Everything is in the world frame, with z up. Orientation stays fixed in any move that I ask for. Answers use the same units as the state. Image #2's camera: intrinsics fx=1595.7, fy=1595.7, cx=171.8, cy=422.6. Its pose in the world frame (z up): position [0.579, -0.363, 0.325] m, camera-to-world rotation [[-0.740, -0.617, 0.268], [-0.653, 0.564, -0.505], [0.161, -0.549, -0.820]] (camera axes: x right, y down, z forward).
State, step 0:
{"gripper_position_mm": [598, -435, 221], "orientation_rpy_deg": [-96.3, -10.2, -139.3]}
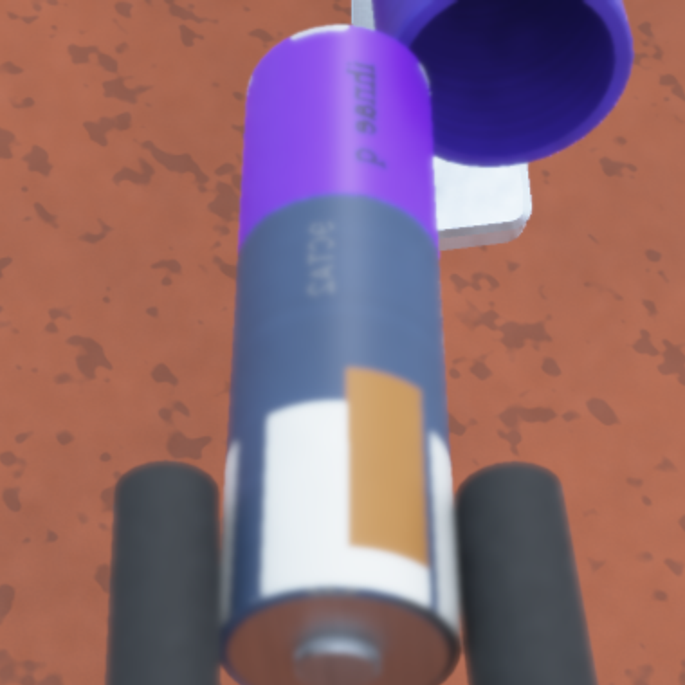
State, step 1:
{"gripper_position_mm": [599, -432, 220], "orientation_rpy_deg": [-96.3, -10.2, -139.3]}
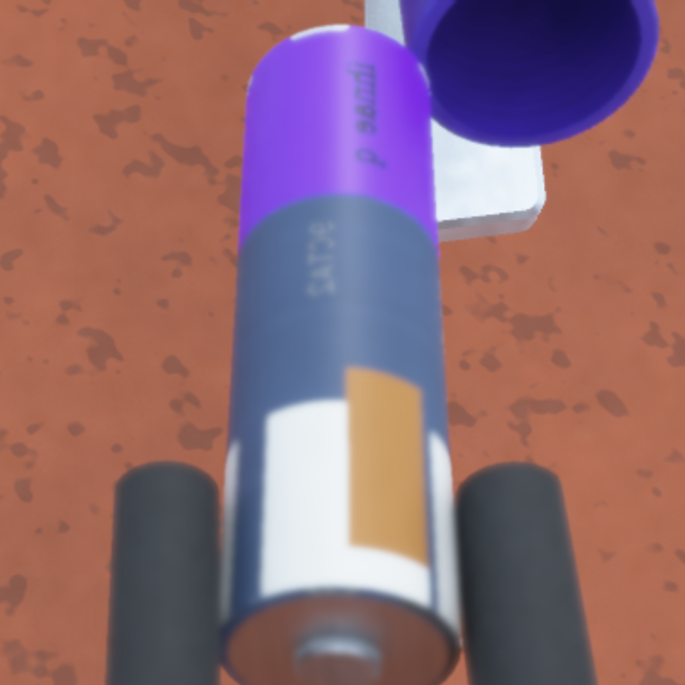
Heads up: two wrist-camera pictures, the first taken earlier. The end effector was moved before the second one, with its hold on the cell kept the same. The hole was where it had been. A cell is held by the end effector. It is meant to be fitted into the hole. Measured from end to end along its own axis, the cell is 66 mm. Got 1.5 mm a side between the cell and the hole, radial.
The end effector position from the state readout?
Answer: [599, -432, 220]
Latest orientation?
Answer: [-96.3, -10.2, -139.3]
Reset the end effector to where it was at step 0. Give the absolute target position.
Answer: [598, -435, 221]
